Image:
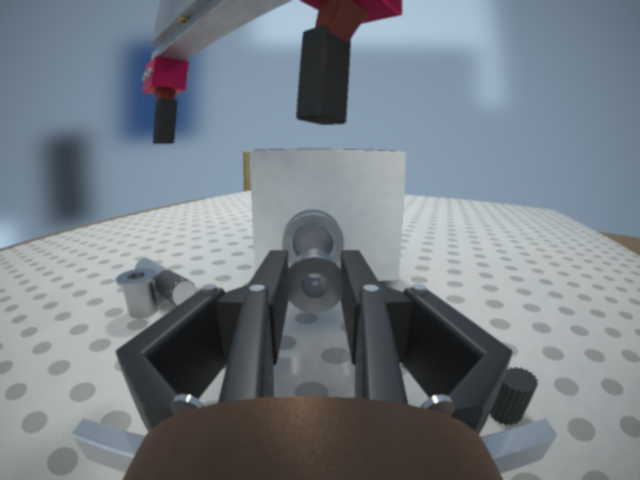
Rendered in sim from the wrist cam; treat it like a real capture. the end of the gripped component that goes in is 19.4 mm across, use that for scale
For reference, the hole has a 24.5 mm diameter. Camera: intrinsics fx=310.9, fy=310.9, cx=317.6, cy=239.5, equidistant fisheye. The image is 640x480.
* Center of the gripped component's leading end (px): (314,267)
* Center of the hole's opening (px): (313,244)
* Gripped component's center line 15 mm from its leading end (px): (314,278)
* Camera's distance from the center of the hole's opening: 18.3 cm
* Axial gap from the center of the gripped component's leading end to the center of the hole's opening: 30.0 mm
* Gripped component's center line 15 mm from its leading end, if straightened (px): (315,278)
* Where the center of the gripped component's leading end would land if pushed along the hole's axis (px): (313,249)
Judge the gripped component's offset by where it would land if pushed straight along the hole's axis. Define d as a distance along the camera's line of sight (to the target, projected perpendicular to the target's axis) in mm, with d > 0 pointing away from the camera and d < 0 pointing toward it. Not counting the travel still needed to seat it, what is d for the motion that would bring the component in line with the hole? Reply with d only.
-3.3
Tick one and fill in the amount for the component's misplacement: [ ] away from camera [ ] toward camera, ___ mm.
Away from camera, 3.3 mm
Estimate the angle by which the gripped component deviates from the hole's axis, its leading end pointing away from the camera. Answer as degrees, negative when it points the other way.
0
